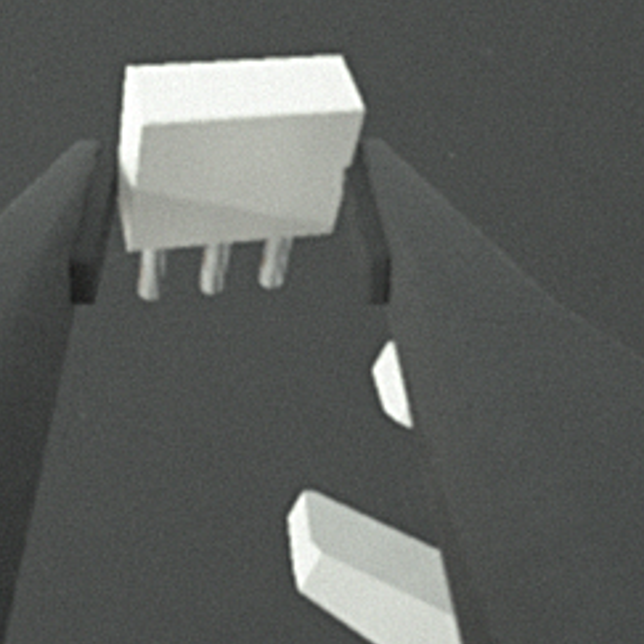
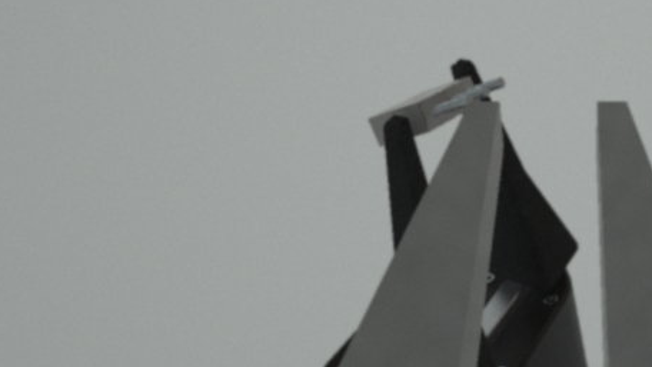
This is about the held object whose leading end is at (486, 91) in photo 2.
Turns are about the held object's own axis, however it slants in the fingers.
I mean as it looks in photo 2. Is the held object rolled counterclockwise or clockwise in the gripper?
Clockwise

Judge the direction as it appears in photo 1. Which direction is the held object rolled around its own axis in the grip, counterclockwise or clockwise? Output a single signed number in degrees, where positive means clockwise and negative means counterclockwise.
-12
